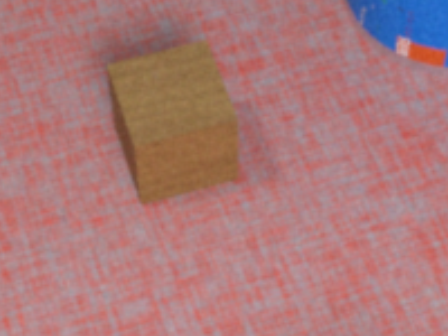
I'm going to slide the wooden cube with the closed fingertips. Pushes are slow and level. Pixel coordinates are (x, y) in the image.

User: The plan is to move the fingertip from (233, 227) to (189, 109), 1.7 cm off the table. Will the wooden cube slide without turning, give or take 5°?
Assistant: No.
